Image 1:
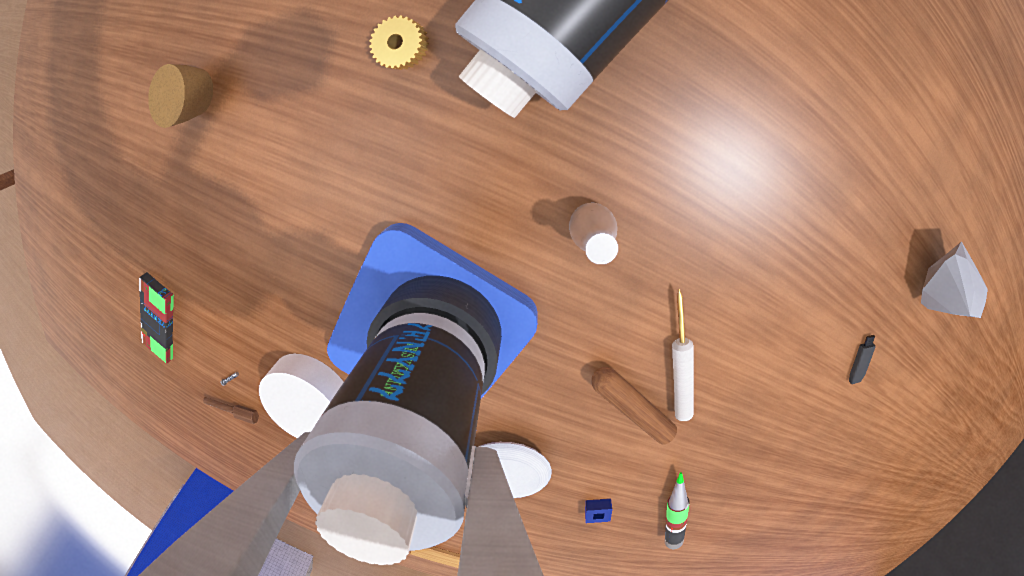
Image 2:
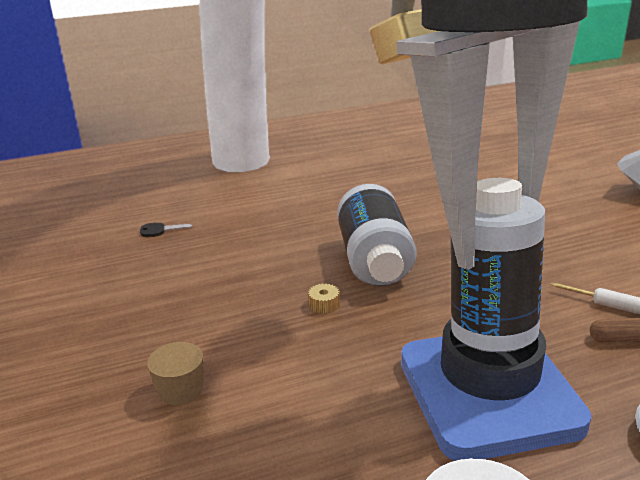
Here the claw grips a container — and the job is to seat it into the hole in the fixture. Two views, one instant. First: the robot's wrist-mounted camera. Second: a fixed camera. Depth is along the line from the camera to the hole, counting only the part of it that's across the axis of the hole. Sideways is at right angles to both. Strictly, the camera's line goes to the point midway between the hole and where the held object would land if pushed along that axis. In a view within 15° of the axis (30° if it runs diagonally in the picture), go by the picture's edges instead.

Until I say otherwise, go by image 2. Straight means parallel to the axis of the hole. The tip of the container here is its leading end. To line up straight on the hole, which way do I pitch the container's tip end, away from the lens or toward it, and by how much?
Away from the lens, 6°
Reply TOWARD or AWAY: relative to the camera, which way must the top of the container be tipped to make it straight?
TOWARD
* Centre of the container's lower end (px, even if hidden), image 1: [427, 364]
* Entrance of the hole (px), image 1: [429, 357]
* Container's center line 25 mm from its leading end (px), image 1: [413, 398]
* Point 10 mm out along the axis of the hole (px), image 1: [424, 372]
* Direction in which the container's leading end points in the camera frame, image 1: [0.01, -0.33, 0.94]
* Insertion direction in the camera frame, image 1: [0.06, -0.44, 0.90]
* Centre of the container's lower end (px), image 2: [494, 331]
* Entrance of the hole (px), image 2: [493, 337]
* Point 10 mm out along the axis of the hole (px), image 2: [495, 323]
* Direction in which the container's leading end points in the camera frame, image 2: [0.08, 0.91, 0.40]
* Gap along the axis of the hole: 4.7 mm
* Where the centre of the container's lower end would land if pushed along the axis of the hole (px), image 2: [493, 337]
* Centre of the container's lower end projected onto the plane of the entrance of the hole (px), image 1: [430, 357]
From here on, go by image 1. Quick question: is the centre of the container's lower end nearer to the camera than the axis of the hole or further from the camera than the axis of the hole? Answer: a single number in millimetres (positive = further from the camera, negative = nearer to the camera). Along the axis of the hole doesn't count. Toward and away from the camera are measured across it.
0.0
